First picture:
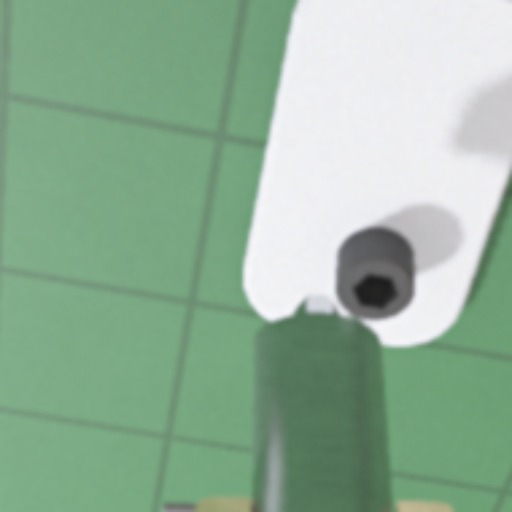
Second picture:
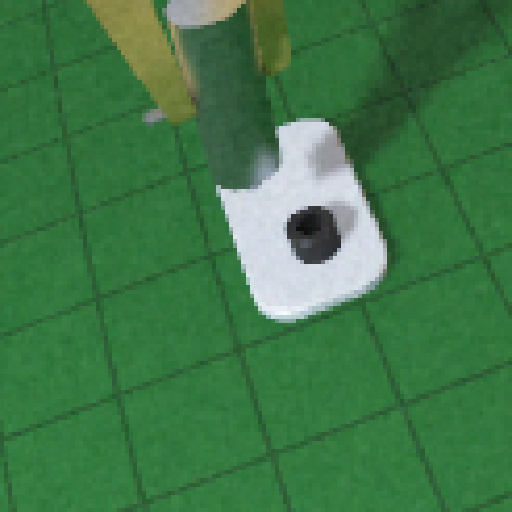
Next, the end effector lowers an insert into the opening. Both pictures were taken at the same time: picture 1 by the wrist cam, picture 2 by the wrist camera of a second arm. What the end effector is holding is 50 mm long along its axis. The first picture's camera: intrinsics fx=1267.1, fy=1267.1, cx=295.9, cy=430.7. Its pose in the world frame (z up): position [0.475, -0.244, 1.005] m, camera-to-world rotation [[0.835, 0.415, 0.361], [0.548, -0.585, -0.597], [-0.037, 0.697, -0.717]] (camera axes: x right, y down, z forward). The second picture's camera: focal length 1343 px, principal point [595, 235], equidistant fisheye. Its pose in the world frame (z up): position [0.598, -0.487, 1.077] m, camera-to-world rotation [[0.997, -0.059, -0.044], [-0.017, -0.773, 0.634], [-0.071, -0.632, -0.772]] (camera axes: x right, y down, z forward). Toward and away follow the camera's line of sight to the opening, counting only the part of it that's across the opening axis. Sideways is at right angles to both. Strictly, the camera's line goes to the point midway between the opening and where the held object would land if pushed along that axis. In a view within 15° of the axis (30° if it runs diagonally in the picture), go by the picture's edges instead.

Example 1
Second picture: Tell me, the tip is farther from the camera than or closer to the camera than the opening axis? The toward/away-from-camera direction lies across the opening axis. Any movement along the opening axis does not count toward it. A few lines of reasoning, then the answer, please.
The second picture: tip at [250, 183], opening at [309, 223]
The first picture: tip at [316, 305], opening at [375, 291]
Let g be the gap along the axis, d the offset away from the second picture's camera, and s the offset to the right in the second picture
s ≈ -7.9 mm
In the second picture it looks 11.2 mm out along the axis: 0.68 g + 0.73 d + 0.02 s = 11.2
In the first picture it looks 1.4 mm out along the axis: 0.61 g - 0.77 d + 0.18 s = 1.4
Solving: g = 11.2 mm, d = 5.2 mm
Final answer: farther
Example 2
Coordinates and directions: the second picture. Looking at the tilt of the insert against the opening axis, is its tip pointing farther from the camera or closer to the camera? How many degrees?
farther, 8°
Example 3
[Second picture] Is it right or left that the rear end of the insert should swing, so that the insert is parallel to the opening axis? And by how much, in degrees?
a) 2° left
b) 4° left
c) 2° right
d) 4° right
b
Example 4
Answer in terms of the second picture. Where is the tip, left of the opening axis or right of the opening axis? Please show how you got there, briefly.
Tip at [250, 183], opening at [309, 223]
Gap along the axis ≈ 11.1 mm
Pushed straight in, it lands at [265, 220]
Its miss has a component of 40.1 px left
Scale that way ≈ 5.07 px/mm
Offset = 40.1 / 5.07 = 7.9 mm
Final answer: left
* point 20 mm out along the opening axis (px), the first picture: [377, 404]
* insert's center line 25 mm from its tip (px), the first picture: [322, 492]
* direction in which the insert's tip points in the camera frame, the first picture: [-0.01, -0.80, 0.60]
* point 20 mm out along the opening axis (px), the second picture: [284, 154]
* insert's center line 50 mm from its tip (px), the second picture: [206, 2]
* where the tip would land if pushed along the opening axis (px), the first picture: [319, 246]
